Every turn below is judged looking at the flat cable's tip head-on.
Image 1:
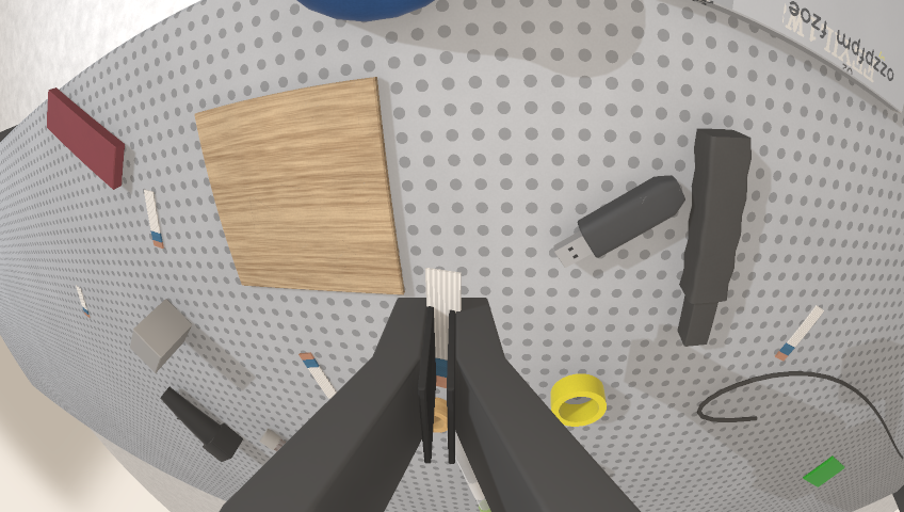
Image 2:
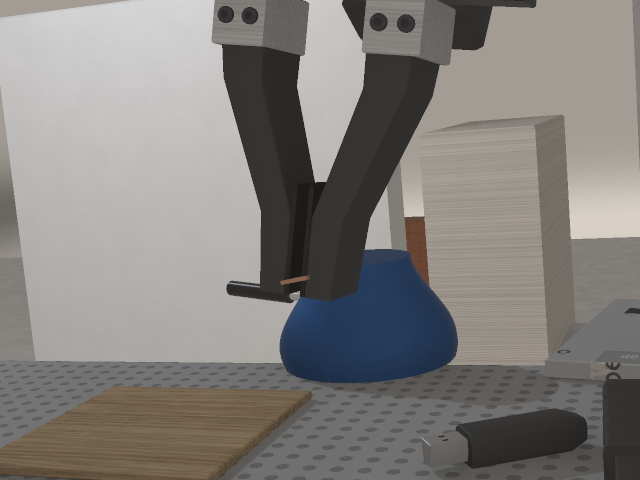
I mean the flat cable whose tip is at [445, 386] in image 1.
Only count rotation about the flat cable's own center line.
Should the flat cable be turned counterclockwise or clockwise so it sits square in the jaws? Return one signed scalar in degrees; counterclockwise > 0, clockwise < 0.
-19
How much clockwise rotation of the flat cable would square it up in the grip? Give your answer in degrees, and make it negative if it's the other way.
19
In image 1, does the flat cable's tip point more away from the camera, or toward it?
Away
